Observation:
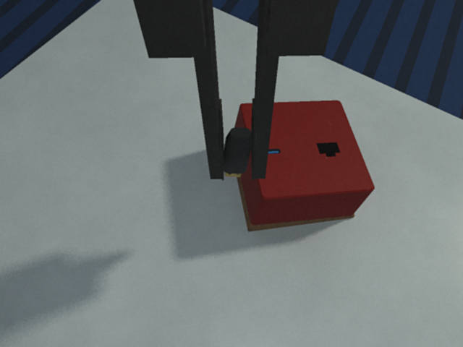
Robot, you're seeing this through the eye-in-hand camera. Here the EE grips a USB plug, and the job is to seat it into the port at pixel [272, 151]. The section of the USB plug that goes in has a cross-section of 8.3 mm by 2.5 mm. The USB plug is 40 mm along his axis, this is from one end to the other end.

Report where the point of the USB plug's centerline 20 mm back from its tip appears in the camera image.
(236, 155)
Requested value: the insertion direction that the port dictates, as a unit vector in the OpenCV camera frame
[-0.15, 0.54, 0.83]
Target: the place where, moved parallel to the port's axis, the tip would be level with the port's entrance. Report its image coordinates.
(230, 182)
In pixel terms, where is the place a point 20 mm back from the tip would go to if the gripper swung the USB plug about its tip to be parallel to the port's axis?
(239, 150)
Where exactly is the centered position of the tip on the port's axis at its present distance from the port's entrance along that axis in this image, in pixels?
(276, 143)
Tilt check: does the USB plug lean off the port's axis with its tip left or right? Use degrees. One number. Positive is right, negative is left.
2
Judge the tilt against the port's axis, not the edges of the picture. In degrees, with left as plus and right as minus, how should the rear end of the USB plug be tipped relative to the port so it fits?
-2°
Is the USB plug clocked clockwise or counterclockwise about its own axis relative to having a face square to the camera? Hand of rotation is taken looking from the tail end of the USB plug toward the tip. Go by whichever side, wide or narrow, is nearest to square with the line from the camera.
Counterclockwise
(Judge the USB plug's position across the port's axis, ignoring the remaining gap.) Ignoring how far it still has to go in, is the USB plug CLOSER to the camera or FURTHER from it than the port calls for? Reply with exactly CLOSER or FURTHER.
CLOSER
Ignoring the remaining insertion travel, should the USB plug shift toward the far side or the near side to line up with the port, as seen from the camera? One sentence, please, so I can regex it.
It should shift toward the far side.
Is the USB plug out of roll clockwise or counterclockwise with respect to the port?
Clockwise
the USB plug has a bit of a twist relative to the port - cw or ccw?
cw
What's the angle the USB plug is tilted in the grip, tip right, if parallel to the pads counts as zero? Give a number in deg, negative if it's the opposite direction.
-5
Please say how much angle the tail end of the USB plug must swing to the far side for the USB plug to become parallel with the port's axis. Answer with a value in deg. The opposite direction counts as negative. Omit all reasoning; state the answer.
8
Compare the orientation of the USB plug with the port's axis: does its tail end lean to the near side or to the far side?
Near side
